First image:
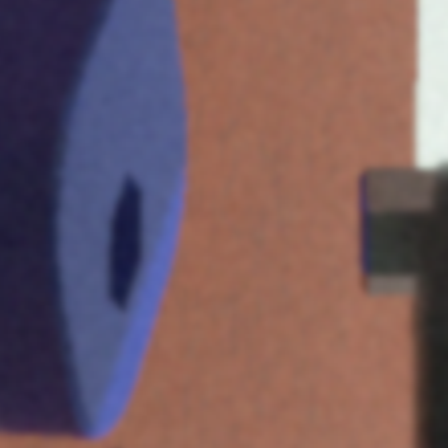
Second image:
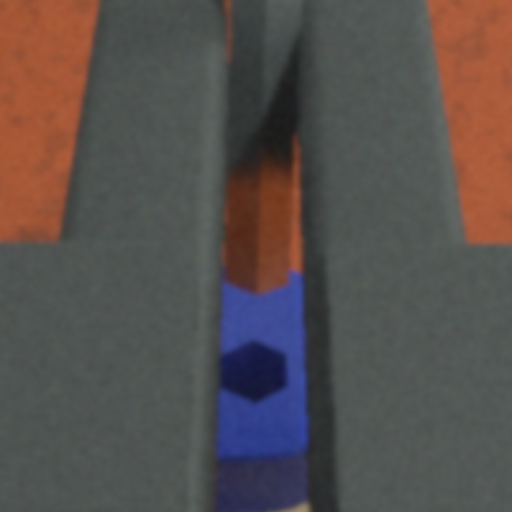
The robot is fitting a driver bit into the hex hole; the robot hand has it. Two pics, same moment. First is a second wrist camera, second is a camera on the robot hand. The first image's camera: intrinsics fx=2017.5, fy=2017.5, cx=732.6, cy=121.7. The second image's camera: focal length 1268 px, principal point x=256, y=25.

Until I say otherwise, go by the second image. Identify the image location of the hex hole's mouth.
x=253, y=370
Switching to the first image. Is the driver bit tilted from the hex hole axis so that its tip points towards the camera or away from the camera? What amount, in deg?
Towards, 7.9°
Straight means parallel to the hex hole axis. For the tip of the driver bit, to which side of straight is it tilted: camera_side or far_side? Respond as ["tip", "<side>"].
["tip", "camera_side"]
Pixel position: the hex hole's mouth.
x=126, y=243
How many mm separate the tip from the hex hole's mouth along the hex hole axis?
12 mm
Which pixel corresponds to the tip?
x=359, y=232
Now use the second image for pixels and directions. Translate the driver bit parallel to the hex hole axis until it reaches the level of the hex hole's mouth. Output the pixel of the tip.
x=257, y=351
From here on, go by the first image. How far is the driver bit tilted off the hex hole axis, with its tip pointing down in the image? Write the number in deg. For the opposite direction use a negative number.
5.3
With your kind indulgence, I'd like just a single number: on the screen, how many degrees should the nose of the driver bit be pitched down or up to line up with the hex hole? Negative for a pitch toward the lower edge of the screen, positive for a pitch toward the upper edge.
+5.3°
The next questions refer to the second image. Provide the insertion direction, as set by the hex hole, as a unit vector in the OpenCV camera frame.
[0.00, 0.78, 0.62]
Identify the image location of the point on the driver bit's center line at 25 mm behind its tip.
x=263, y=60
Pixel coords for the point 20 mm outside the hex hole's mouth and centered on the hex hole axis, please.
x=253, y=241
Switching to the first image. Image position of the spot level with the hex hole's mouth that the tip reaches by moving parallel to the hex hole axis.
x=137, y=217
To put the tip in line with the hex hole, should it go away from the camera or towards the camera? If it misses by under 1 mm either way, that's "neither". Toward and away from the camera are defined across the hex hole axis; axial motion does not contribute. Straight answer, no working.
Towards
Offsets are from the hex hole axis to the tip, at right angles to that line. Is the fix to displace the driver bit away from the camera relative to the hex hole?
No
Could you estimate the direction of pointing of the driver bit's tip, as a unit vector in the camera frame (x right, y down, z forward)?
[-0.98, 0.01, -0.19]
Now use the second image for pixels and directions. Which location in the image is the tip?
x=257, y=275
